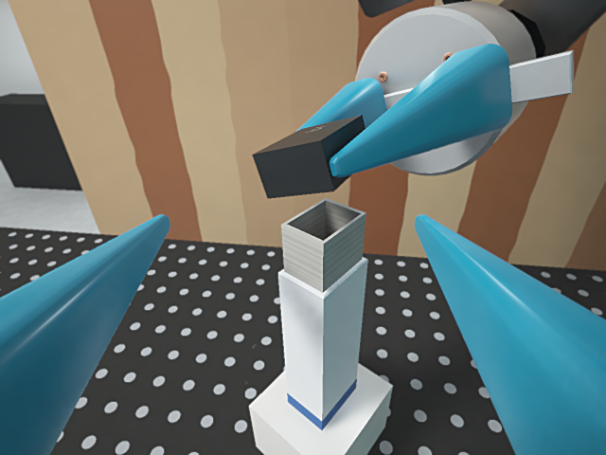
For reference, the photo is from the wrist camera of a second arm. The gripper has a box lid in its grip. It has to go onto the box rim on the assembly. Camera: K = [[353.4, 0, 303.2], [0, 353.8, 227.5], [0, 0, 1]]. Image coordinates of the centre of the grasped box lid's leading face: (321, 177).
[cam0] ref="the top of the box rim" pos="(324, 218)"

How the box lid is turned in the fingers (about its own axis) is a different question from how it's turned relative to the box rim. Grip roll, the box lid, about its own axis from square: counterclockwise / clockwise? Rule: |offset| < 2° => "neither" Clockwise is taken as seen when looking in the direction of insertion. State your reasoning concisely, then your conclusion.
Across its bottom, its midline runs from (292, 181) to (355, 172)
Square in the fingers, that would run from (296, 178) to (351, 175)
So it's rolled about 11° counterclockwise
Answer: counterclockwise

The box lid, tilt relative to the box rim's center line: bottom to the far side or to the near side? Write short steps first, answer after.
If it were straight, the box lid would be seen about 66° from end-on
It's seen about 76° from end-on
Its tail end leans 76 - 66 = 10° to the far side, so its bottom points to the near side
Answer: near side

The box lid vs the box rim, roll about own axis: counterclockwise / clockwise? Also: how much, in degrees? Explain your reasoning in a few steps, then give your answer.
Across its bottom, its midline runs from (292, 181) to (355, 172)
Matched to the box rim, that would run from (296, 178) to (351, 175)
So it's rolled about 12° counterclockwise
Answer: 12° counterclockwise

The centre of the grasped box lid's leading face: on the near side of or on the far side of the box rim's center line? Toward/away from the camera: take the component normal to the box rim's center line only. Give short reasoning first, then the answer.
Bottom at (321, 177), box rim at (324, 218)
Gap along the axis ≈ 18.9 mm
Pushed straight on, it lands at (321, 222)
Its miss has a component of 3.5 px to the near side
Scale that way ≈ 1.33 px/mm
Offset = 3.5 / 1.33 = 2.6 mm
Answer: near side

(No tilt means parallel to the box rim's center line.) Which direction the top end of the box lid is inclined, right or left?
It is inclined to the left.

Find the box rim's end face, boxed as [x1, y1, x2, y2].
[281, 198, 366, 244]

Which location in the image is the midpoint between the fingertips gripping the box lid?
(293, 172)

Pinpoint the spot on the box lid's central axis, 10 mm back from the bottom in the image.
(314, 150)

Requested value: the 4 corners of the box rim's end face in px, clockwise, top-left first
(281, 224), (325, 198), (366, 212), (323, 244)

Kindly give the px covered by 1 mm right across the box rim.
2.5

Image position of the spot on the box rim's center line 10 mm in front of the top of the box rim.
(324, 196)

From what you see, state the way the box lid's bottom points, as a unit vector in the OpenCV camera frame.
[0.29, 0.89, 0.36]

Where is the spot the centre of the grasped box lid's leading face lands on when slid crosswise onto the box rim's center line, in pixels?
(325, 174)
